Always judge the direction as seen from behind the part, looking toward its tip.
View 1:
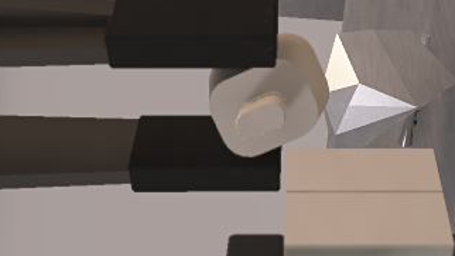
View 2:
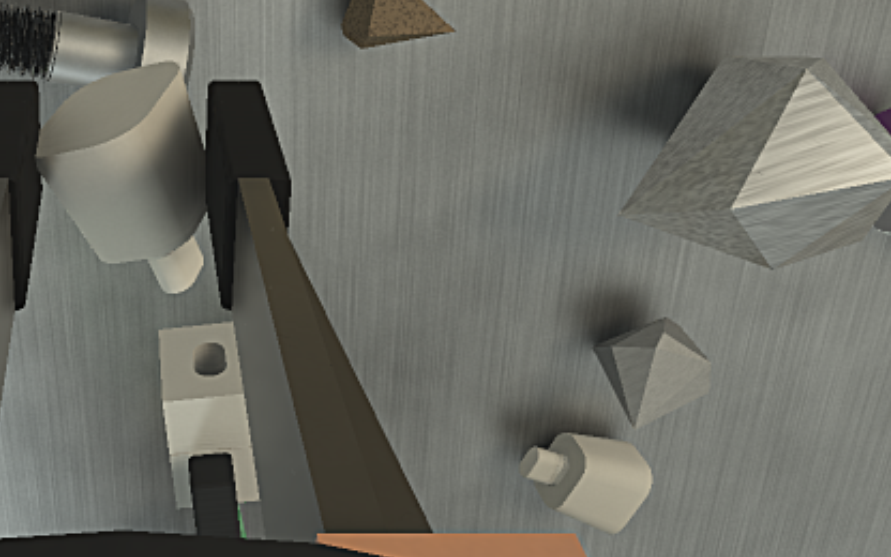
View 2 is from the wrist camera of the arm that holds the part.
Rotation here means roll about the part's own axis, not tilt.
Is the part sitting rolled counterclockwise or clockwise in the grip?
clockwise
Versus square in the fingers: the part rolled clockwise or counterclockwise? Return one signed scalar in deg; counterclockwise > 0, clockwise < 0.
-24.0
